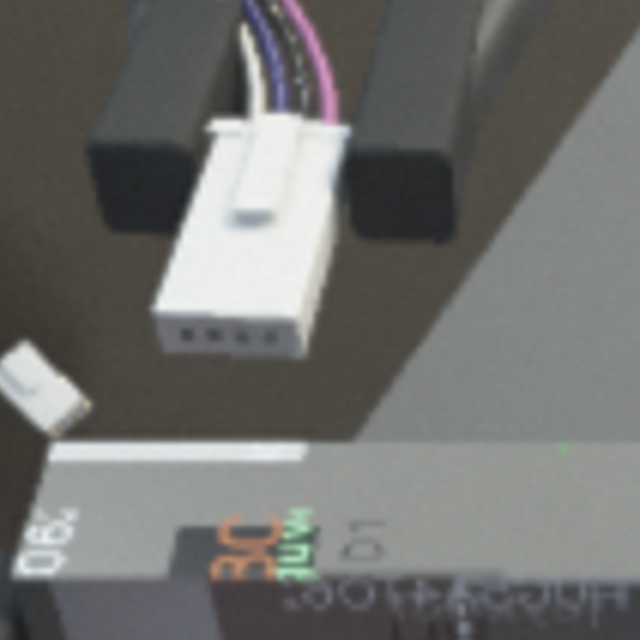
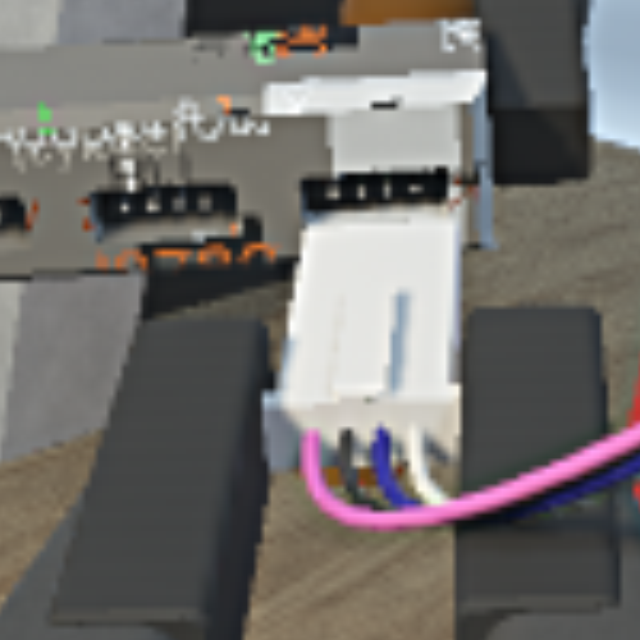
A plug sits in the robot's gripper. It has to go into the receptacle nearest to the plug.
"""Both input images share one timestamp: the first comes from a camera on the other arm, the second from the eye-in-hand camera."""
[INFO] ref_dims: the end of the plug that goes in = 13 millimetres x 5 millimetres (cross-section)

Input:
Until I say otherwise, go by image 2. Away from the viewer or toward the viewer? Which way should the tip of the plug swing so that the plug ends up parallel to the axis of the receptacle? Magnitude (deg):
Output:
Toward, 1 degree
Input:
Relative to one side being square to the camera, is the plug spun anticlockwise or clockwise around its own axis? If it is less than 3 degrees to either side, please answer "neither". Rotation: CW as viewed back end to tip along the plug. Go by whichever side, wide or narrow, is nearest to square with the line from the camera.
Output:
Anticlockwise
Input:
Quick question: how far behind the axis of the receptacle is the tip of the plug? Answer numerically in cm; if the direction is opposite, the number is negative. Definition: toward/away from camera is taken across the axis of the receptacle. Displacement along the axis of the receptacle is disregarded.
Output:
-0.49
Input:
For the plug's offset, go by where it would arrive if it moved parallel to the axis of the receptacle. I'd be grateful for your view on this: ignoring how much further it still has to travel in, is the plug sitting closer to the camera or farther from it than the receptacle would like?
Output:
closer
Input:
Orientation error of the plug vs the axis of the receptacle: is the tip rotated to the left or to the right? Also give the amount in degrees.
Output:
Right, 3 degrees
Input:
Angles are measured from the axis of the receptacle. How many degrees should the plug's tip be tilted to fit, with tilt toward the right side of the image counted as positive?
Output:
-3°
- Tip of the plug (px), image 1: [227, 336]
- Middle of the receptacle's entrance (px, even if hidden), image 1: [215, 522]
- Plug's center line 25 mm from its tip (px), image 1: [280, 169]
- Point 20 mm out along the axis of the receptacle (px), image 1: [250, 366]
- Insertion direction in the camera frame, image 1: [-0.01, 0.69, -0.72]
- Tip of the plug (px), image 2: [384, 248]
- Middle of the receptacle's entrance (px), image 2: [374, 199]
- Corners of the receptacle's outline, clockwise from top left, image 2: [298, 177], [446, 167], [449, 222], [303, 231]
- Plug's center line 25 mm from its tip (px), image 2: [367, 405]
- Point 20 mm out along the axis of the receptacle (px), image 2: [375, 307]
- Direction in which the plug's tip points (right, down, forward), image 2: [0.02, -0.47, 0.88]
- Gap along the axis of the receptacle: 1.86 cm
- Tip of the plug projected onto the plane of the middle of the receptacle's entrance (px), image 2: [382, 152]
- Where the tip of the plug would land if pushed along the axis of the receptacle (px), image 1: [192, 481]
